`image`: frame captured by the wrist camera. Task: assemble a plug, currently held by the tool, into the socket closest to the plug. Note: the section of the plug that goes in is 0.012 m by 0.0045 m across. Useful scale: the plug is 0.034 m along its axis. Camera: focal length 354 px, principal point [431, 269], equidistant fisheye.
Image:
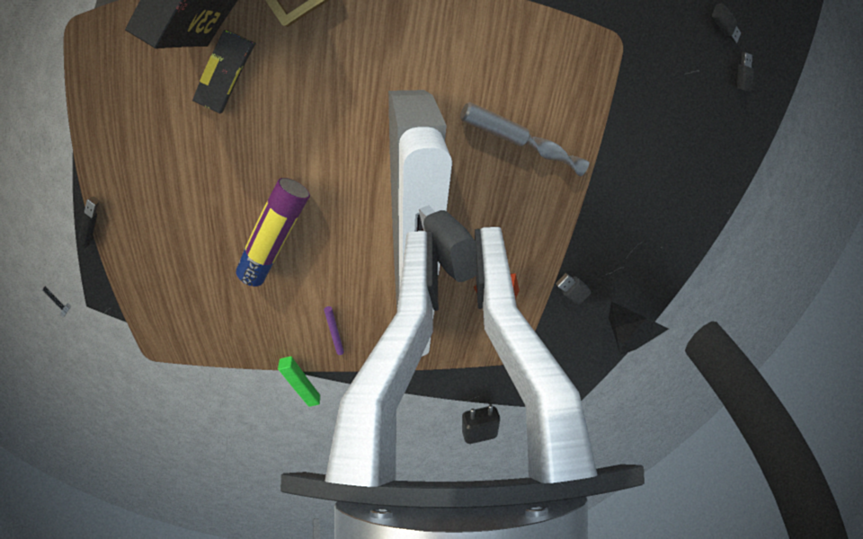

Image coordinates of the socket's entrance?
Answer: [422, 224]
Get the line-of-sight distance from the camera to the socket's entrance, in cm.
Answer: 15.4 cm
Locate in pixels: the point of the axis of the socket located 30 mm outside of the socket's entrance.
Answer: [434, 278]
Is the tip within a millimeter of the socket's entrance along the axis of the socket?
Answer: No
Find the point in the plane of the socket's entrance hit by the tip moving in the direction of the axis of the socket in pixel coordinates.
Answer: [423, 206]
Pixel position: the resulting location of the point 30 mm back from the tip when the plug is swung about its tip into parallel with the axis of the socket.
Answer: [440, 278]
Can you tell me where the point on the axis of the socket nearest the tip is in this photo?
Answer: [425, 238]
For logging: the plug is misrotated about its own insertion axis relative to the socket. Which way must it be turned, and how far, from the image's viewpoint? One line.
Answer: clockwise 11 degrees
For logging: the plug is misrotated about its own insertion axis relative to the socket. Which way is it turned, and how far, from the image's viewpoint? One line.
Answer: counterclockwise 11 degrees
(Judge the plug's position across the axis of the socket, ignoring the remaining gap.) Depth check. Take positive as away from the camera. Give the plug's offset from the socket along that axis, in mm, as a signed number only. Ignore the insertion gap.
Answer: -10.5
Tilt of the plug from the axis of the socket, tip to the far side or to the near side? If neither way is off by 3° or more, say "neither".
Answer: Far side
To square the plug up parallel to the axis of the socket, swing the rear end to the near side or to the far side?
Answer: Far side
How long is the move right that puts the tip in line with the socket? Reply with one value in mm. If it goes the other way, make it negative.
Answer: -1.9
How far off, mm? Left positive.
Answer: -1.9 mm
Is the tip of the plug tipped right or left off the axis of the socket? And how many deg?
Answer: Left, 16°
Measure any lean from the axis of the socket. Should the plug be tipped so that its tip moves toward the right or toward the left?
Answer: Its tip should move toward the right.
